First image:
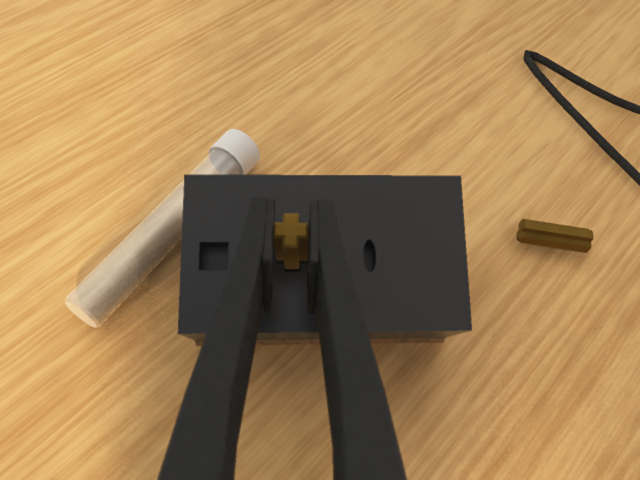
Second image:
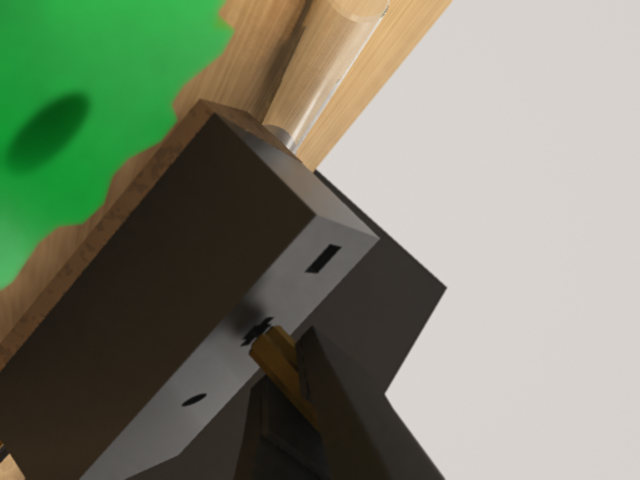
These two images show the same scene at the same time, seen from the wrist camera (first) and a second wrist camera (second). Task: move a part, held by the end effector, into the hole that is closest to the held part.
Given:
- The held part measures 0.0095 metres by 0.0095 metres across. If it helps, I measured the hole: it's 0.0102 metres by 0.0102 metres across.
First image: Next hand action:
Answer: It's lined up and straight, so push it straight in.

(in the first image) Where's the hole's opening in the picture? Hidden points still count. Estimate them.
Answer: [292, 255]

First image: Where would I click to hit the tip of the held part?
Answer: [292, 254]

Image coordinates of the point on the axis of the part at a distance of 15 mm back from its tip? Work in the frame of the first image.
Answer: [291, 242]

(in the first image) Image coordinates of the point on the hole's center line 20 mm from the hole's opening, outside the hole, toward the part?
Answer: [292, 241]

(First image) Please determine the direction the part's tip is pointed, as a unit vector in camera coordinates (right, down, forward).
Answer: [-0.04, 0.25, 0.97]

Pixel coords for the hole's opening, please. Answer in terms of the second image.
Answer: [257, 331]

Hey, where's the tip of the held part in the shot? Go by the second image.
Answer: [262, 337]

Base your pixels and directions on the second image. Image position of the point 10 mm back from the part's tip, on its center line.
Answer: [289, 367]

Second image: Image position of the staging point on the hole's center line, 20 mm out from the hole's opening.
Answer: [310, 392]

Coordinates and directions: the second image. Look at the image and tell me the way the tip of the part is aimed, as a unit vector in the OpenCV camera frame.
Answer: [-0.69, -0.67, 0.28]

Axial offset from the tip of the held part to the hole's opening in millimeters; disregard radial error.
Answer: 2.1 mm

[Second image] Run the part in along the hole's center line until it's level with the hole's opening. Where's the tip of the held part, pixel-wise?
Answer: [257, 331]

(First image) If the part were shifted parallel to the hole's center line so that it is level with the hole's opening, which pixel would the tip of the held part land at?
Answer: [292, 255]
